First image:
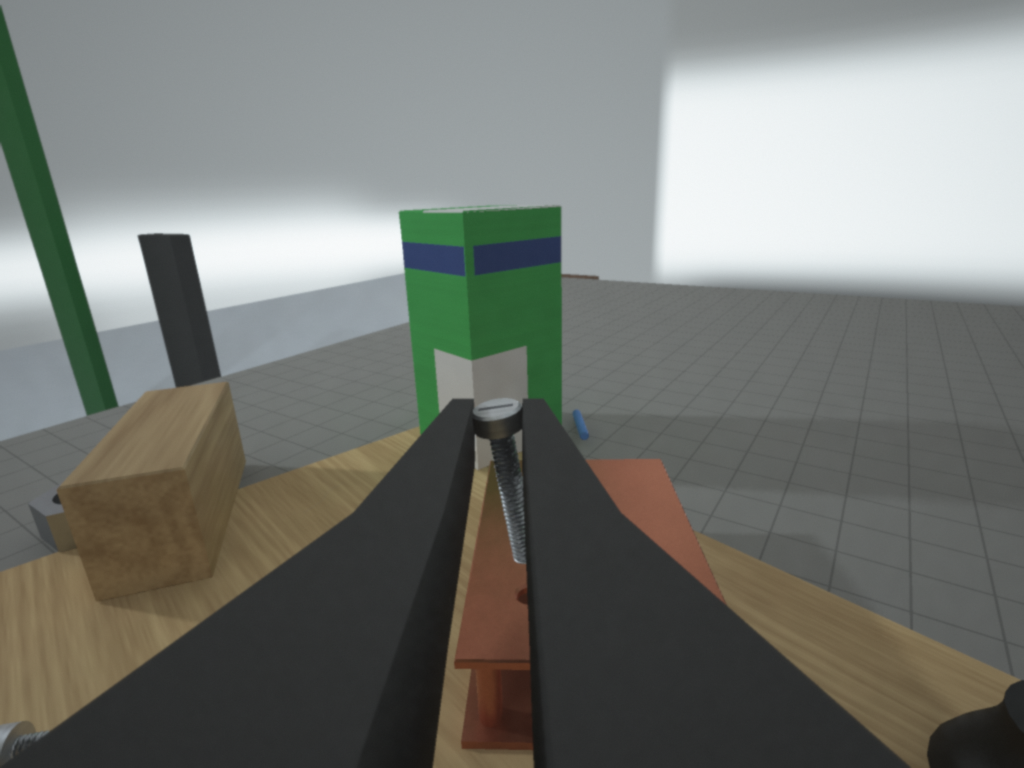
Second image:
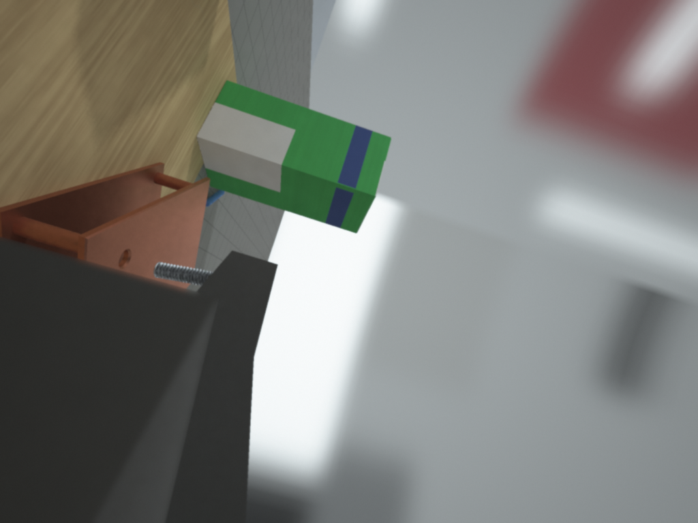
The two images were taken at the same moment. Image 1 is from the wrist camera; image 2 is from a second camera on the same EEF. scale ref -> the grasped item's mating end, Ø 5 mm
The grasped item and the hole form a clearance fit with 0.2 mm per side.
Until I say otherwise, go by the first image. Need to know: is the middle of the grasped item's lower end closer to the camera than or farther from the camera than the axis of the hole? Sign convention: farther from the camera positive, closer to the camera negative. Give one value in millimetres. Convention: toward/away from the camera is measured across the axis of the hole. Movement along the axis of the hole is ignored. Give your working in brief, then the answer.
The first image: tip at x=525, y=556, hole at x=529, y=593
The second image: tip at x=157, y=269, hole at x=125, y=259
Let g be the gap along the axis, d the offset away from the first image's camera, and s the offset to the right in the first image
s ≈ -0.6 mm
In the first image it looks 7.1 mm out along the axis: 0.76 g + 0.65 d = 7.1
In the second image it looks 0.3 mm across the axis (down is positive): -0.56 d + 0.83 s = 0.3
Solving: g = 10.6 mm, d = -1.4 mm
Answer: -1.4
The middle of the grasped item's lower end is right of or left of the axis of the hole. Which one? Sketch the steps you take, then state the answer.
Tip at x=525, y=556, hole at x=529, y=593
Gap along the axis ≈ 10.5 mm
Pushed straight in, it lands at x=526, y=598
Its miss has a component of 3.0 px left
Scale that way ≈ 4.72 px/mm
Offset = 3.0 / 4.72 = 0.6 mm
Answer: left
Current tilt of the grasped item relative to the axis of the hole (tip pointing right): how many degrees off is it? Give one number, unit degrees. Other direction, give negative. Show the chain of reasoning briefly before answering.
Tip at x=525, y=556
30 mm back along its center line: x=499, y=424
If it were straight, that would be at x=521, y=421
The difference has a component of 22.5 px left
At about 5.38 px/mm, that's 22.5 / 5.38 = 4.2 mm
Its tail end leans asin(4.2 / 30) = 8° that way, so its tip points right
Answer: 8
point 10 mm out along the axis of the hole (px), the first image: x=528, y=554
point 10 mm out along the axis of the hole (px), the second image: x=157, y=268
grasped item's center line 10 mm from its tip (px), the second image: x=190, y=275
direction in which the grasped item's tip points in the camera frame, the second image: [-0.98, -0.18, -0.02]
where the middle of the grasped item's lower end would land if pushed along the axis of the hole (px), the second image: x=122, y=259
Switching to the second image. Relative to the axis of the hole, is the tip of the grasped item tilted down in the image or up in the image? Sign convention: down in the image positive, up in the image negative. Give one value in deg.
6
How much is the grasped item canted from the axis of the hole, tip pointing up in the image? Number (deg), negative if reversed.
-6
